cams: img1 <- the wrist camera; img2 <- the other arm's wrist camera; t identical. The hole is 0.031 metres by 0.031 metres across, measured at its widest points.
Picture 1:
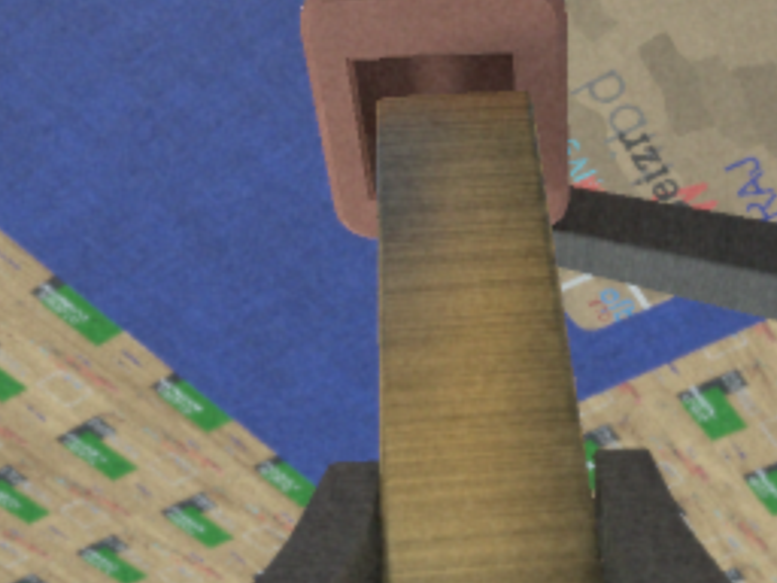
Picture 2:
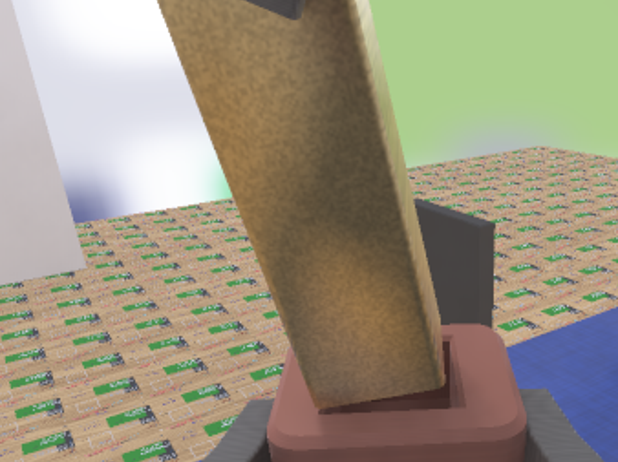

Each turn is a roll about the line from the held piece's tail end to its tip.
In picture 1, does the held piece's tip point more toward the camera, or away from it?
Away
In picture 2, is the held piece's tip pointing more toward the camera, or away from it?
Away
